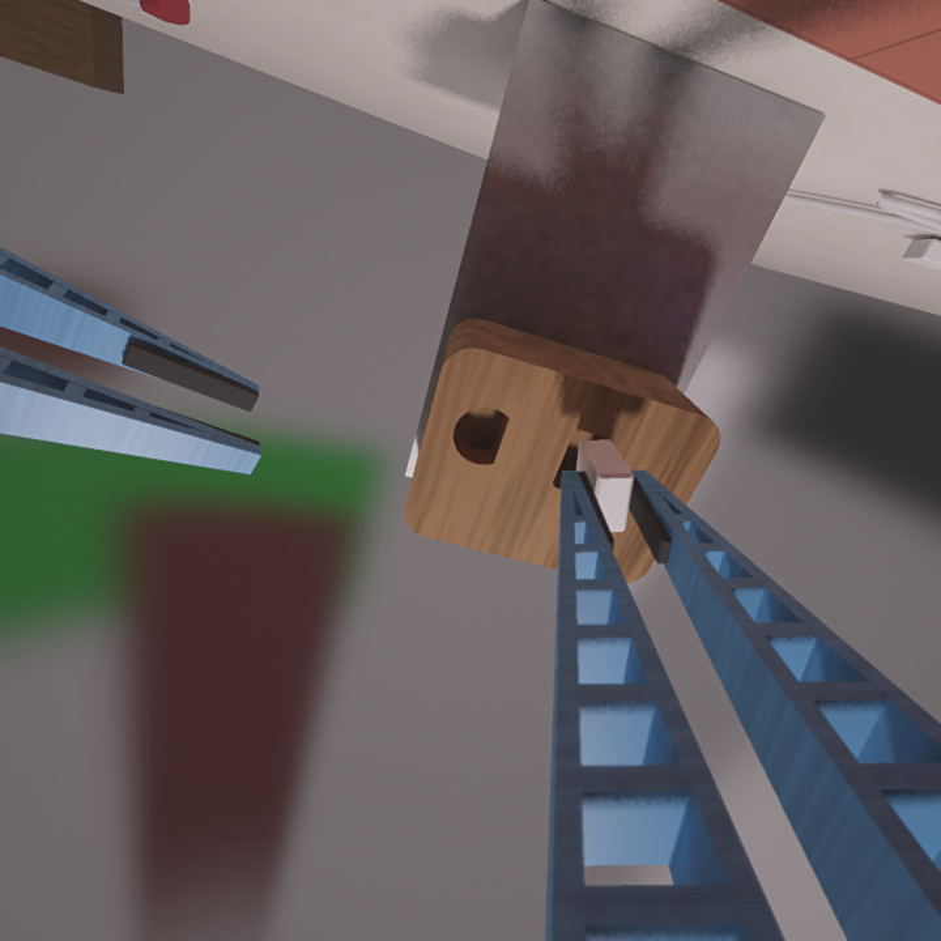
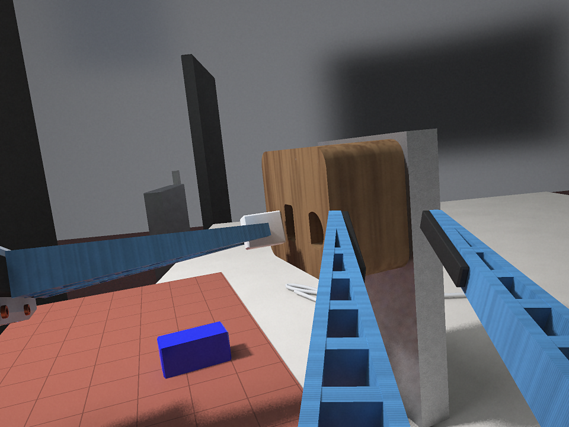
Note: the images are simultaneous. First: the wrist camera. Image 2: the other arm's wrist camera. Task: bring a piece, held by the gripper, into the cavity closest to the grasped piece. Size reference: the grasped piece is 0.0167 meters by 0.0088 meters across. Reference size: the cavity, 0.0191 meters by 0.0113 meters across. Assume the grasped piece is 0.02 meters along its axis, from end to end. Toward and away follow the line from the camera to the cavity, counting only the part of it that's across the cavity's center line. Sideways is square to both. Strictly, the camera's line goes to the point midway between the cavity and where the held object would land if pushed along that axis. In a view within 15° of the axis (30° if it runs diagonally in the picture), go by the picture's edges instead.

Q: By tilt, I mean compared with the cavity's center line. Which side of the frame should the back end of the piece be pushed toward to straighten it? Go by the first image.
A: Left
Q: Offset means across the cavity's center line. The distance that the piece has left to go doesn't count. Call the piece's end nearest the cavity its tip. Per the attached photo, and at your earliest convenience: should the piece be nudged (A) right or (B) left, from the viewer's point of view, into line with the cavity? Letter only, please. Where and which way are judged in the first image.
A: B
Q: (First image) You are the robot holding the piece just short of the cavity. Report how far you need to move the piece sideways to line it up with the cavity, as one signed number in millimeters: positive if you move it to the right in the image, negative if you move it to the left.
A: -2.4 mm
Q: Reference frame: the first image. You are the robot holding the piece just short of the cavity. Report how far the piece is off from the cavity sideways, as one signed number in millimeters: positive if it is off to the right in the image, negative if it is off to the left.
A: +2.4 mm
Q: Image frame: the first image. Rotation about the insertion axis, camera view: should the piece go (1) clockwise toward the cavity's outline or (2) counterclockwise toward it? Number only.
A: 1
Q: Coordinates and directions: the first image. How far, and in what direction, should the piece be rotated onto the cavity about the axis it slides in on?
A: 17.1 degrees clockwise
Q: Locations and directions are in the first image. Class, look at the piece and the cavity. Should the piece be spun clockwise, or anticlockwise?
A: clockwise
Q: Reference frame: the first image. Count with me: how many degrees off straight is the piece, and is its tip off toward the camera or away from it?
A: 2.3 degrees, toward the camera.
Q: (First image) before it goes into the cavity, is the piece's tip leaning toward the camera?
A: yes
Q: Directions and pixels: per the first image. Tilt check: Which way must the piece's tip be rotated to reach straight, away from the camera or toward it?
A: The tip must be rotated 2.3° away from the camera.
